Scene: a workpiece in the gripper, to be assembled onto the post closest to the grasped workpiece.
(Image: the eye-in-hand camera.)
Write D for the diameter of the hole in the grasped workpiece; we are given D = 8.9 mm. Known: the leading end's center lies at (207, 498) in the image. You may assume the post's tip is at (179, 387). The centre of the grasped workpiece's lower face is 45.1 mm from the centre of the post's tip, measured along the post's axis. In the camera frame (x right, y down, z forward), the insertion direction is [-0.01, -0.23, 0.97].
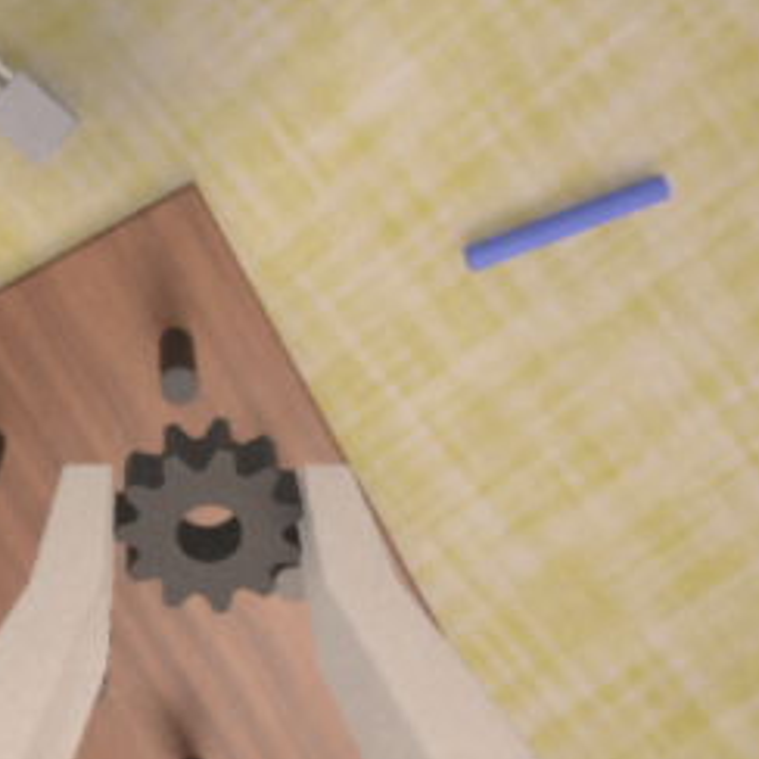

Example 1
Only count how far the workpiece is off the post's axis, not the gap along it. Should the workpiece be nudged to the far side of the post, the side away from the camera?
No

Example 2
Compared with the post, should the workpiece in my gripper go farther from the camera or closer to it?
It should go closer to the camera.

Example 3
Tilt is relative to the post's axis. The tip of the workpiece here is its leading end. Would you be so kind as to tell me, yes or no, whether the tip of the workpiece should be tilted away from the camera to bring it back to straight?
Yes

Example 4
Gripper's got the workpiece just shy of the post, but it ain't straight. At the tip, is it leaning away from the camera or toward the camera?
Toward

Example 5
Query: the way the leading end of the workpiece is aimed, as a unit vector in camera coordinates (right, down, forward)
[0.00, -0.39, 0.92]

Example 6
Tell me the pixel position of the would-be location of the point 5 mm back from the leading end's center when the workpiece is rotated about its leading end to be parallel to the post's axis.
(208, 512)

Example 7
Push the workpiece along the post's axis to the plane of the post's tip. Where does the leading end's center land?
(195, 399)
